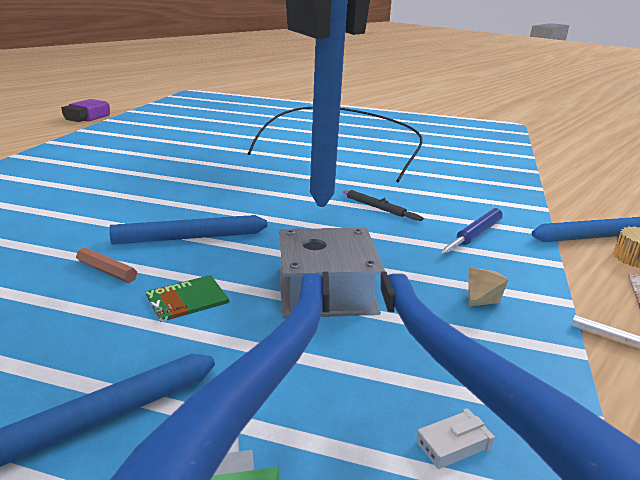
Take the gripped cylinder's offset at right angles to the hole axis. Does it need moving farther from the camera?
Yes.

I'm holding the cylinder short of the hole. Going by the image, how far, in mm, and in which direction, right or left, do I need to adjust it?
2.5 mm, left

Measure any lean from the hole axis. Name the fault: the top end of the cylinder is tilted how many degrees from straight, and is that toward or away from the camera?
5 degrees toward the camera

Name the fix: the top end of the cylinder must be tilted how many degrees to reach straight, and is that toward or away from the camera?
5 degrees away from the camera

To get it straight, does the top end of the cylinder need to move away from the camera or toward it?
Away
